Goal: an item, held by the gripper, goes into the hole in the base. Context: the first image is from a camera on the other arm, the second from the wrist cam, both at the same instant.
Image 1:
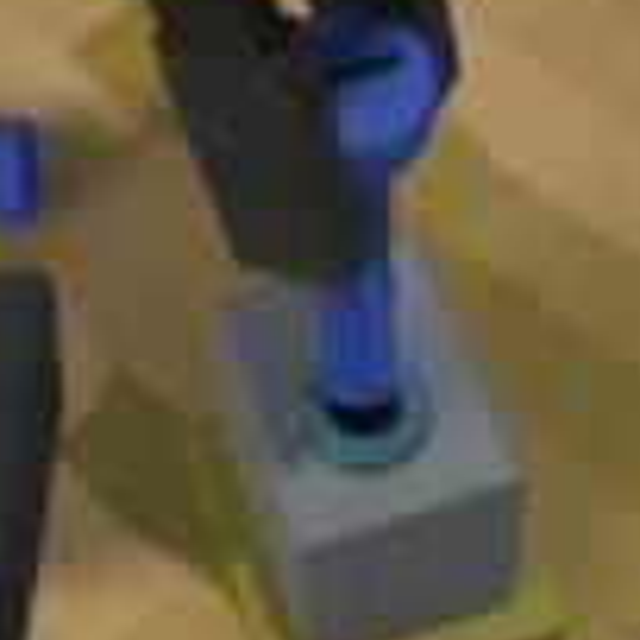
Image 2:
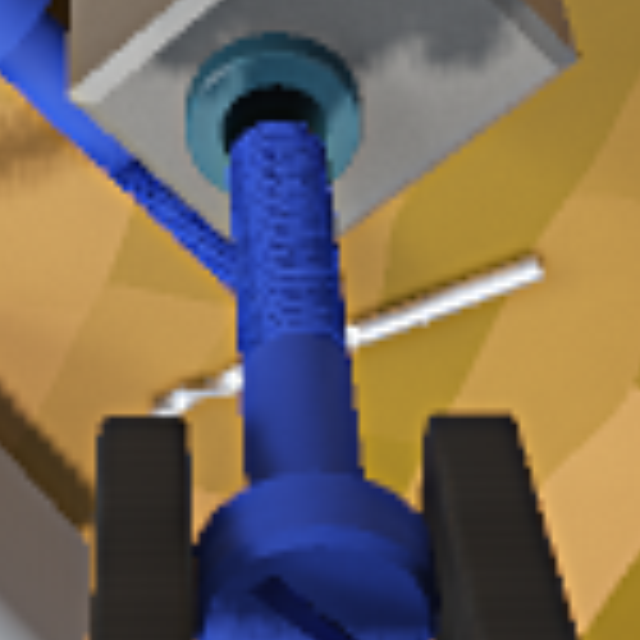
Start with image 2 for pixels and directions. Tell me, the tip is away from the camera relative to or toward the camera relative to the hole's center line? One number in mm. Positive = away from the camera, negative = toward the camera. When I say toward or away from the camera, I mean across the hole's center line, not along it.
-0.9

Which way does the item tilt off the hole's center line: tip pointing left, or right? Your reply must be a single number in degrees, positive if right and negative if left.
0.0

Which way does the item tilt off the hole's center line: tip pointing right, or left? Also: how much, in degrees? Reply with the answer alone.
0.0°
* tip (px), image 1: [357, 374]
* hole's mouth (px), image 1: [365, 402]
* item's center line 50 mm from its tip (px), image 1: [348, 149]
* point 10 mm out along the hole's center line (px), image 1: [364, 365]
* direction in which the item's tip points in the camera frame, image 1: [0.05, 0.50, 0.87]
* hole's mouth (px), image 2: [274, 131]
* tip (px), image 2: [277, 161]
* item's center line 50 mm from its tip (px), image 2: [307, 508]
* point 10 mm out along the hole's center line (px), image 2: [279, 188]
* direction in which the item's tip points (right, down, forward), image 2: [0.00, -0.68, 0.74]
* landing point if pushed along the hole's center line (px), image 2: [274, 123]
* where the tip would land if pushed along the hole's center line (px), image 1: [359, 399]
